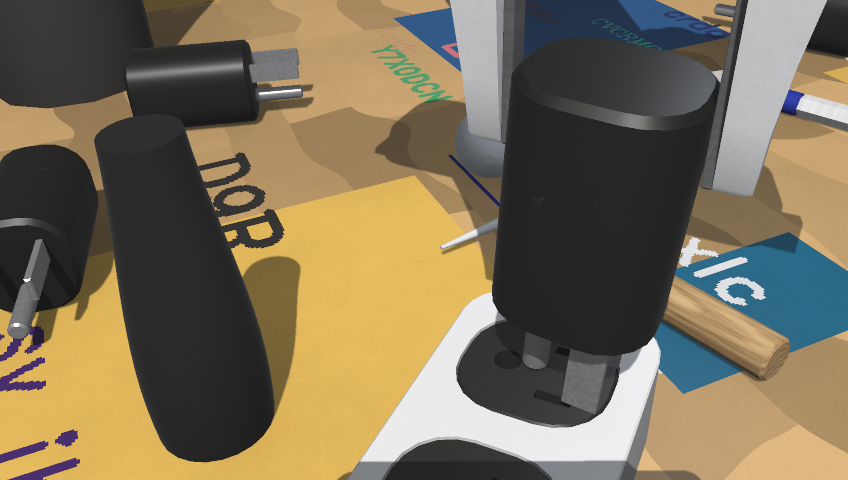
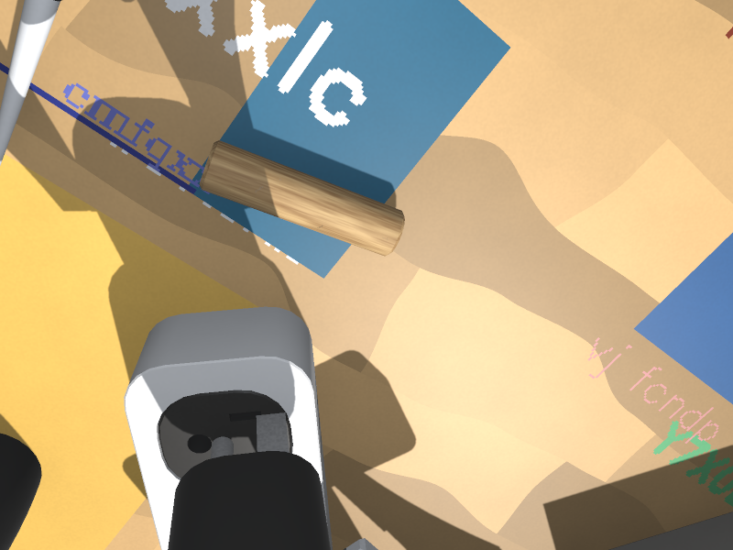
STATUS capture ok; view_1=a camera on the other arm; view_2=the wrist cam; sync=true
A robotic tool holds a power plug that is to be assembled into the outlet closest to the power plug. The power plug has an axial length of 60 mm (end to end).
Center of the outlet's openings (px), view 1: [537, 368]
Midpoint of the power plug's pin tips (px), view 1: [564, 373]
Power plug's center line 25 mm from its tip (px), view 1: [583, 267]
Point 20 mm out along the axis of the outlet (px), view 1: [541, 284]
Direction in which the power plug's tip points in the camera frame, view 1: [-0.02, 0.80, 0.60]
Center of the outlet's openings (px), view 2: [226, 441]
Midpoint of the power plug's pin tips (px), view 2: [249, 441]
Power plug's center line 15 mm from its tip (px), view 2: [250, 489]
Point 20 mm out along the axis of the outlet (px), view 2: [216, 508]
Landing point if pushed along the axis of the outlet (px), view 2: [249, 438]
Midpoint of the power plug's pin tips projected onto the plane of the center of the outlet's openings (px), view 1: [564, 375]
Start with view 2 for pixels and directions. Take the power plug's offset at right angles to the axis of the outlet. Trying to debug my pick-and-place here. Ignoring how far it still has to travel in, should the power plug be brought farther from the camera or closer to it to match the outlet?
Farther
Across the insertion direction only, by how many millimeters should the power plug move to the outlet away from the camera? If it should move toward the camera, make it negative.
+1 mm
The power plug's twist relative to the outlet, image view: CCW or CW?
CW
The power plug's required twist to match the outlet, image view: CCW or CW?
CCW
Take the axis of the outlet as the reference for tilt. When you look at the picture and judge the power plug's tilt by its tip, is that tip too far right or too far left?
The tip is too far left.
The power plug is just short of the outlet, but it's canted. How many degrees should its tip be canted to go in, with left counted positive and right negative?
-4°
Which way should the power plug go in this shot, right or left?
It should go left.
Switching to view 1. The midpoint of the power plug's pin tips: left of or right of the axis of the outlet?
Right
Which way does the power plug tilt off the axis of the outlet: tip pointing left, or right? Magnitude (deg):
4° left
